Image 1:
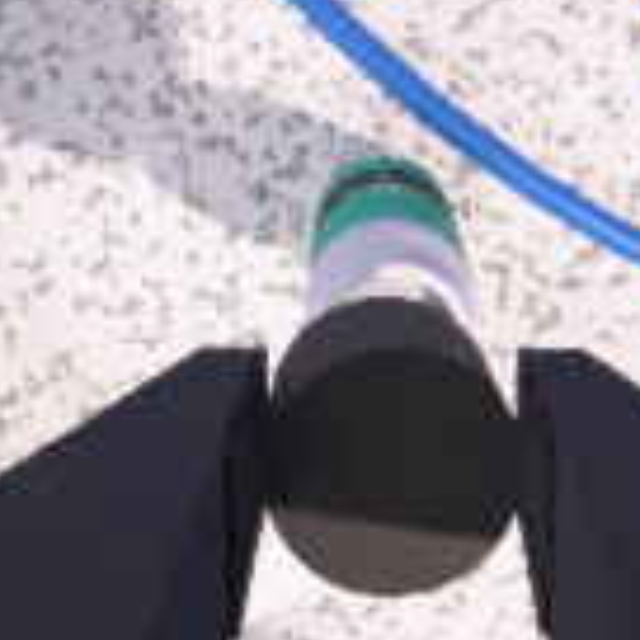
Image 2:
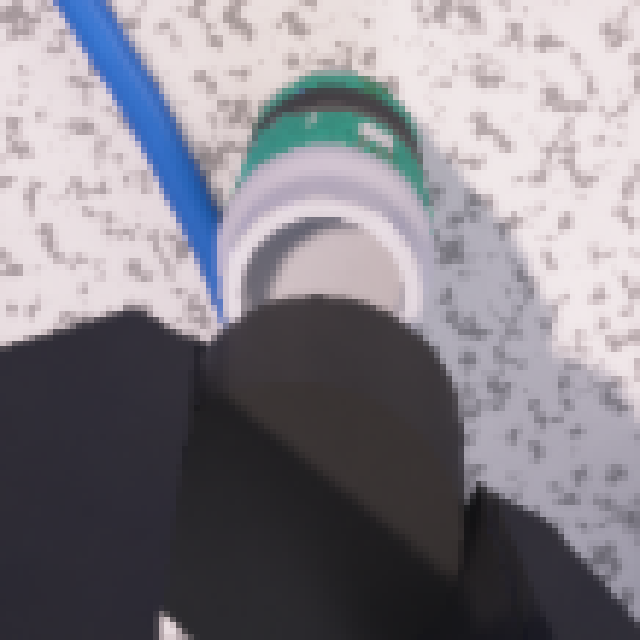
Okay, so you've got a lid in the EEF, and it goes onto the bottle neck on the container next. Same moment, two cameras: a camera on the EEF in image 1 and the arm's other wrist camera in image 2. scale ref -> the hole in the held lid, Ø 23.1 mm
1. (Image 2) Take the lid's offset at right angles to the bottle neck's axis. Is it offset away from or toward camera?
Away

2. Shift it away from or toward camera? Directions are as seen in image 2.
Toward

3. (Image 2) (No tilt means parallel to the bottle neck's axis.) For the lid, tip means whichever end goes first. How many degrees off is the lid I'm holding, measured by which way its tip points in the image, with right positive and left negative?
3°

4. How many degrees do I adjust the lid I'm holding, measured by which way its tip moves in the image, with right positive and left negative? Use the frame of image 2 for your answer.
-3°

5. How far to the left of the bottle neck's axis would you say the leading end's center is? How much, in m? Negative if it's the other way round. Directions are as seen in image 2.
-0.0010

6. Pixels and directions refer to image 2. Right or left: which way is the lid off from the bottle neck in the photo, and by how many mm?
Right, 1.0 mm
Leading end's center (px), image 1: x=382, y=405
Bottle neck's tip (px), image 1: x=394, y=341
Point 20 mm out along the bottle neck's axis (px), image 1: x=398, y=389
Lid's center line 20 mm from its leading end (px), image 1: x=394, y=466
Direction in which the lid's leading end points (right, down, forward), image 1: [-0.13, -0.19, 0.97]
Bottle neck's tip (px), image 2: x=322, y=296
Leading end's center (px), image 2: x=321, y=428
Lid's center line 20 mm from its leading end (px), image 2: x=300, y=521
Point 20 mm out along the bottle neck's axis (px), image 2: x=316, y=354
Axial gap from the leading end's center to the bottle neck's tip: 0.0320 m
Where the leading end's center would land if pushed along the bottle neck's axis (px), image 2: x=328, y=324
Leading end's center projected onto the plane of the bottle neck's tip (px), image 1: x=378, y=324

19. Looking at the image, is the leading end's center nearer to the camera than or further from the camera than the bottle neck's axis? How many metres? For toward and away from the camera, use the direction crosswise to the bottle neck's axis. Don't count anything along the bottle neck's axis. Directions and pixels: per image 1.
Nearer, 0.0026 m

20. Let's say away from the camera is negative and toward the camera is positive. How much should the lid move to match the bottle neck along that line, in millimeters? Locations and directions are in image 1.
-2.6 mm

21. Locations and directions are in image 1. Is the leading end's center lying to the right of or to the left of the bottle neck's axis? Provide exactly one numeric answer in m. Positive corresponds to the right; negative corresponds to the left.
-0.0020
